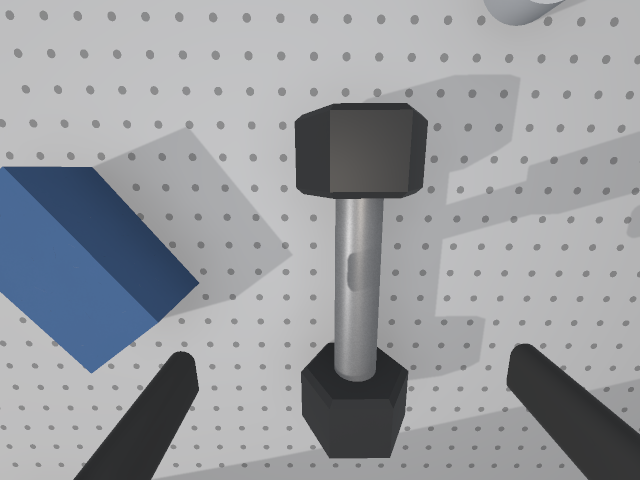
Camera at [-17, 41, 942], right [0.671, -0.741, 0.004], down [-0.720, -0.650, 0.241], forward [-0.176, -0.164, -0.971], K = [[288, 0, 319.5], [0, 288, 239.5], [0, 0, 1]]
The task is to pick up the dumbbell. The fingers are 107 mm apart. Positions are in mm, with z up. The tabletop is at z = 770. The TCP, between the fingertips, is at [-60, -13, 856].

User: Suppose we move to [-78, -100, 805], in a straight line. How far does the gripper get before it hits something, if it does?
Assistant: About 83 mm

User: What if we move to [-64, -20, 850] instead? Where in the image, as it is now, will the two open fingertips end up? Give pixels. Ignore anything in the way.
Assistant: [212, 378] and [498, 371]

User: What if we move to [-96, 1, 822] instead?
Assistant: [157, 353] and [381, 348]
